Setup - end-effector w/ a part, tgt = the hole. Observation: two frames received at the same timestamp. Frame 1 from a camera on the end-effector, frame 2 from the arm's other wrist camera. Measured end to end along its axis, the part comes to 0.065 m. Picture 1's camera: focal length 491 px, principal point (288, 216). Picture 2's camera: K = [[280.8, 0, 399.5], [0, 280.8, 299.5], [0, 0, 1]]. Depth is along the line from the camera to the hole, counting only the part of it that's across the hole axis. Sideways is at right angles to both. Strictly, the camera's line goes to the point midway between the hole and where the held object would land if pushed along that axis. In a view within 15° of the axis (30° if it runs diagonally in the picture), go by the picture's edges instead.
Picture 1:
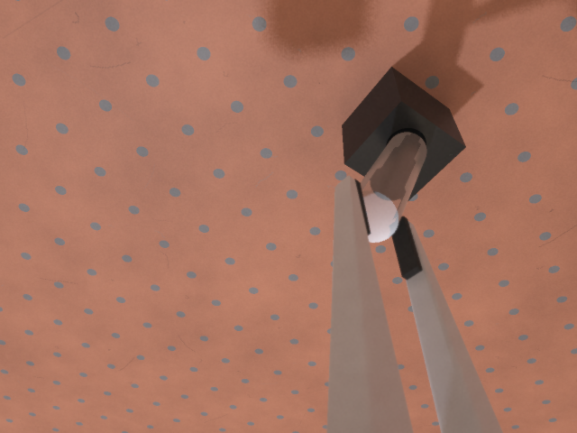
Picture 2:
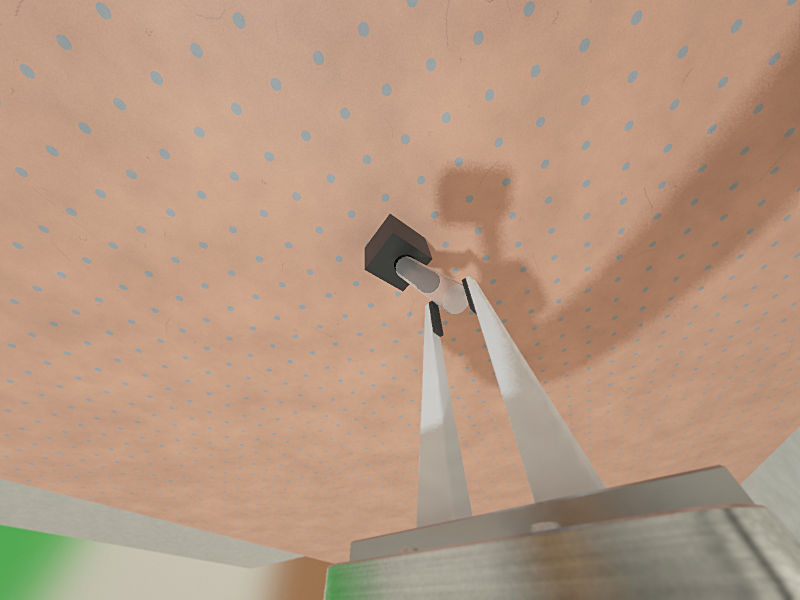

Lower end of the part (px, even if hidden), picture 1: (407, 150)
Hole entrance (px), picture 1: (405, 145)
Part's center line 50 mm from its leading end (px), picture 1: (381, 197)
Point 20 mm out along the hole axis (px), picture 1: (413, 175)
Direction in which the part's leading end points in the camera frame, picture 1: [0.35, -0.38, 0.85]
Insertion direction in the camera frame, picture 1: [0.05, -0.63, 0.78]
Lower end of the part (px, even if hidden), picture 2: (405, 267)
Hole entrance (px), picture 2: (405, 264)
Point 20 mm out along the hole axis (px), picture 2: (408, 281)
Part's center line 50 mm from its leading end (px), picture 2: (441, 289)
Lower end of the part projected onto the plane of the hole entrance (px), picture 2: (405, 264)
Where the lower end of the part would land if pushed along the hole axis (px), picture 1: (405, 145)
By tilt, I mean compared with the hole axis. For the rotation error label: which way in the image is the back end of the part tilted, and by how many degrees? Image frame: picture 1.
Left, 12°
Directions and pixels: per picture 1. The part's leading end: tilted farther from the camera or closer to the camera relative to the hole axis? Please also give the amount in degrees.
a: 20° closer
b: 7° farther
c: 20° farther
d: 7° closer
c
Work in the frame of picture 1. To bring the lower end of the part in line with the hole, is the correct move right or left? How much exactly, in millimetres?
Right, 0.1 mm
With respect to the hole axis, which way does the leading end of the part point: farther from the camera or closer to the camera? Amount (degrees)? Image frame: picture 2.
Farther, 14°
